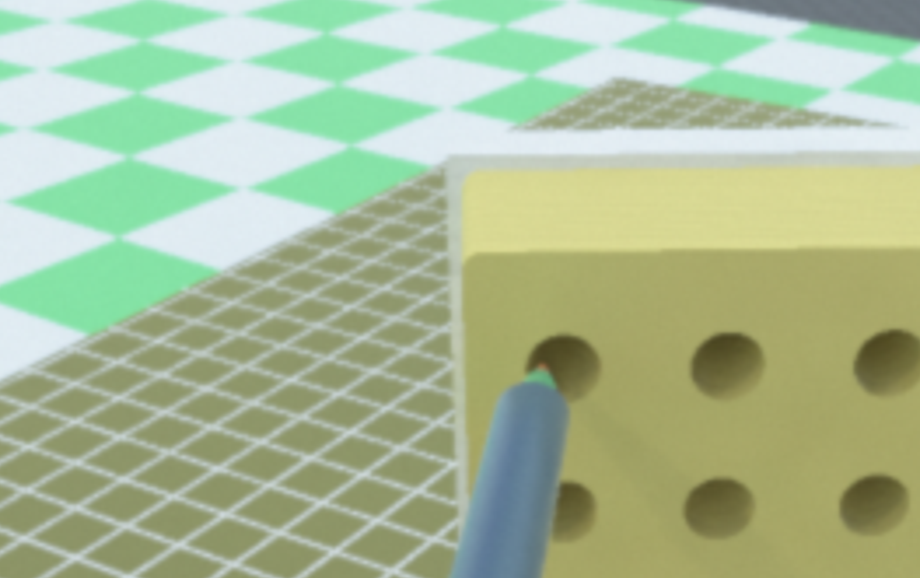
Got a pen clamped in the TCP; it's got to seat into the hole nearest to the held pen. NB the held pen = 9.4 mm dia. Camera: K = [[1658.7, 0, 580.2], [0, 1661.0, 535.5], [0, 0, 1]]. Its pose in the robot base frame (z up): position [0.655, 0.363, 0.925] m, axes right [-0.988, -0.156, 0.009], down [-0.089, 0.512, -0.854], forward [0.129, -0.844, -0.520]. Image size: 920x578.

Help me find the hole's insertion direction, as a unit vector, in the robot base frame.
[0.21, -0.98, 0.00]
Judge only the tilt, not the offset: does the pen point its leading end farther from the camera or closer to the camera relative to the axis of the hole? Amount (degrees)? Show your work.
If it were straight, the pen would be seen about 26° from end-on
It's seen about 26° from end-on
Its rear end leans 26 - 26 = 0°
So: 0°
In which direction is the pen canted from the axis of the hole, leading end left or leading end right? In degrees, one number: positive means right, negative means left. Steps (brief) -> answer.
Leading end at (543, 367)
30 mm back along its center line: (518, 480)
If it were straight, that would be at (553, 481)
The difference has a component of 34.6 px left
At about 8.74 px/mm, that's 34.6 / 8.74 = 4.0 mm
Its rear end leans asin(4.0 / 30) = 8° that way, so its leading end points right
So: 8
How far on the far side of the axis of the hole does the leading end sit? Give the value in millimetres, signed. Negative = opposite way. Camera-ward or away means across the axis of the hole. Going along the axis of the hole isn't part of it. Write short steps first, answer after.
Leading end at (543, 367), hole at (563, 369)
Gap along the axis ≈ 0.2 mm
Pushed straight in, it lands at (543, 366)
Its miss has a component of 4.5 px closer to the camera
Scale that way ≈ 6.97 px/mm
Offset = 4.5 / 6.97 = 0.6 mm
So: -0.6
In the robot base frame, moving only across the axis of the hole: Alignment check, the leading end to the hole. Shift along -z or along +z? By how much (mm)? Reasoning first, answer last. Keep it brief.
Move right ≈ 2.6 mm, along [-0.97, -0.21, 0.09]
Move farther from the camera ≈ 0.6 mm, along [-0.09, -0.02, -1.00]
z: 2.6 × 0.09 + 0.6 × -1.0 = -0.4 mm
So: 0.4 mm -z
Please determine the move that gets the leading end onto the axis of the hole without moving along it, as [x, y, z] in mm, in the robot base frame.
[-2.6, -0.6, -0.4]
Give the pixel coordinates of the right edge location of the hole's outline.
(601, 365)
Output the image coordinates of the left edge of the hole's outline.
(525, 373)
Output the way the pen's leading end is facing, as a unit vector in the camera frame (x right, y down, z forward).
[0.08, -0.51, 0.85]
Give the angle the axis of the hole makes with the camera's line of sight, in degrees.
26
